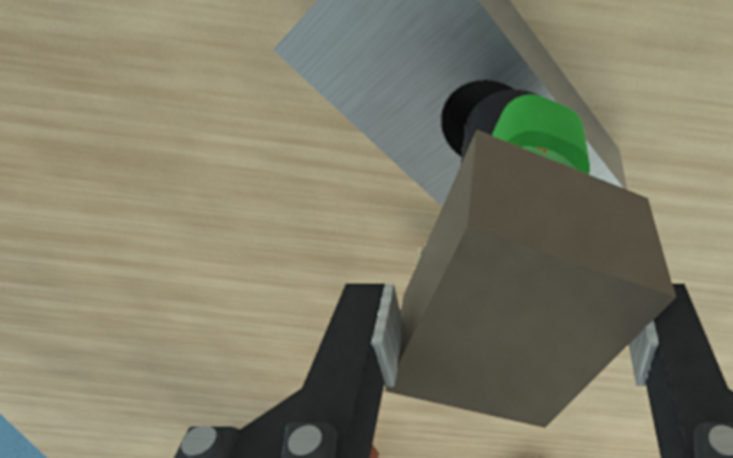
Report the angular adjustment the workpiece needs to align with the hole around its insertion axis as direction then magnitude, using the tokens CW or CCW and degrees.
CW 27
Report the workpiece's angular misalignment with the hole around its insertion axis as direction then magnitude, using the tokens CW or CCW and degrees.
CCW 27
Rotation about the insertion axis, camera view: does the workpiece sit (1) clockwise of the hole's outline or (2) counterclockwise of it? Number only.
2
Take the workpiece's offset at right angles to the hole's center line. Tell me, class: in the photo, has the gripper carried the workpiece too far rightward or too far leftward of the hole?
It has carried it too far rightward.
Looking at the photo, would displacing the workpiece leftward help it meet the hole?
Yes
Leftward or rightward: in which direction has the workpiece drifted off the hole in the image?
Rightward
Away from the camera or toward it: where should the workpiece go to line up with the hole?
Away from it
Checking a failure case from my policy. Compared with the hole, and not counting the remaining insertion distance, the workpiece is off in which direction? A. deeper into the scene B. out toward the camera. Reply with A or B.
B
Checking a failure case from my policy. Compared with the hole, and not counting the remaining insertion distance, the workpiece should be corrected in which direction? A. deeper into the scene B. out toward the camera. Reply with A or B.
A
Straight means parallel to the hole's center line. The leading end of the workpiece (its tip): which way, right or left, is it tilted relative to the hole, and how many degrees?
Left, 2°
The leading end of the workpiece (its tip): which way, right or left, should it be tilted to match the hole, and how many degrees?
Right, 2°
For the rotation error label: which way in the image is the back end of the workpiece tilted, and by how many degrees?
Right, 2°
